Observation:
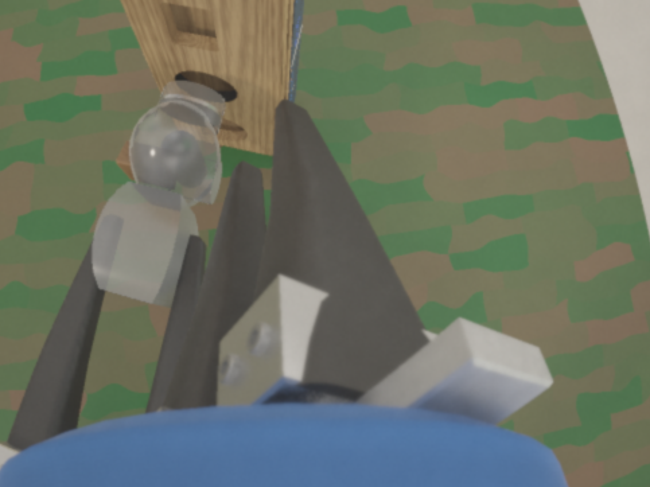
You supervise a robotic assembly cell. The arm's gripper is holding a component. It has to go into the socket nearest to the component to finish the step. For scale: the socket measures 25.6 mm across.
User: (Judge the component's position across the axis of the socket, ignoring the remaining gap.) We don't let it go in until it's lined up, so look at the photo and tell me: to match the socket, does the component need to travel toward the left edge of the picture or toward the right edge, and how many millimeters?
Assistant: Toward the right edge, 3 mm
